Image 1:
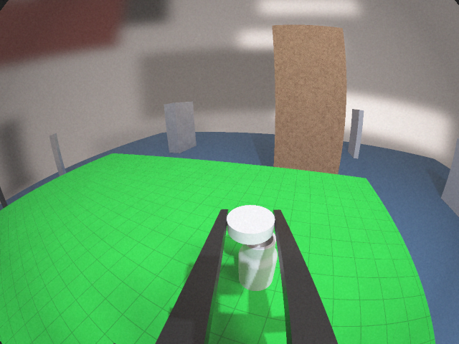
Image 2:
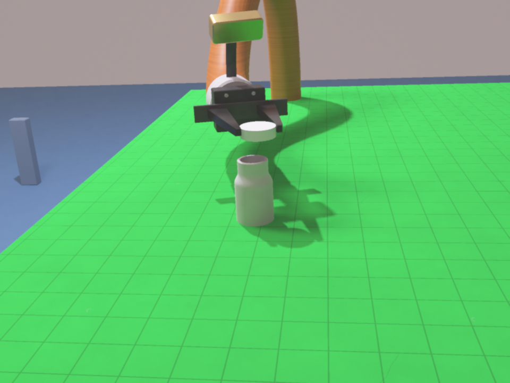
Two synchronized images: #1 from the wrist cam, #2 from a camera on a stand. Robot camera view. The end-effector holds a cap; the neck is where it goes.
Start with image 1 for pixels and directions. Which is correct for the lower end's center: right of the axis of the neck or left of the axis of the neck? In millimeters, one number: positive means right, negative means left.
-8.4
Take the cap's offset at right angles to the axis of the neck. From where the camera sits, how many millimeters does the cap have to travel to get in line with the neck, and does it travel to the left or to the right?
8.4 mm, to the right
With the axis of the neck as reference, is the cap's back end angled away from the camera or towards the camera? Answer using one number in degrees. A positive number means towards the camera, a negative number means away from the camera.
-1
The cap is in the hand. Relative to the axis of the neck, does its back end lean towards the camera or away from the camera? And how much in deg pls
1° away
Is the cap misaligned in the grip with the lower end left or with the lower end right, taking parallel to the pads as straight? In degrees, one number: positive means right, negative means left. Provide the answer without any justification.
0
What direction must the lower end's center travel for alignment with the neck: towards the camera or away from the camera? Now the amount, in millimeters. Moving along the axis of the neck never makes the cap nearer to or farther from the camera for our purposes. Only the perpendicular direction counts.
12.1 mm away
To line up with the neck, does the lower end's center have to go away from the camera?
Yes
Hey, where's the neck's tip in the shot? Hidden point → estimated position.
[259, 237]
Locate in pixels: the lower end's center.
[250, 228]
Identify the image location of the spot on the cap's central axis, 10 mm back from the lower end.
[250, 219]
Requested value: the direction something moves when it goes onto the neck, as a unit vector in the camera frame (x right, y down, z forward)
[0.04, 0.92, 0.40]
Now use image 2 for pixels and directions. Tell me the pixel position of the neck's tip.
[252, 159]
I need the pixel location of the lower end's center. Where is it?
[258, 136]
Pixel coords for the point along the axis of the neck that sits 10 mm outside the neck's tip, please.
[251, 150]
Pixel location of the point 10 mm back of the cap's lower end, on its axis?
[257, 127]
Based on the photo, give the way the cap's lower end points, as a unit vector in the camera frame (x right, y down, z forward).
[0.04, 0.93, 0.36]
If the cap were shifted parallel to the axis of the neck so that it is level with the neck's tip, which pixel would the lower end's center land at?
[258, 155]
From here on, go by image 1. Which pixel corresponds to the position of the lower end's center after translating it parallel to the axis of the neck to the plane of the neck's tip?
[249, 246]
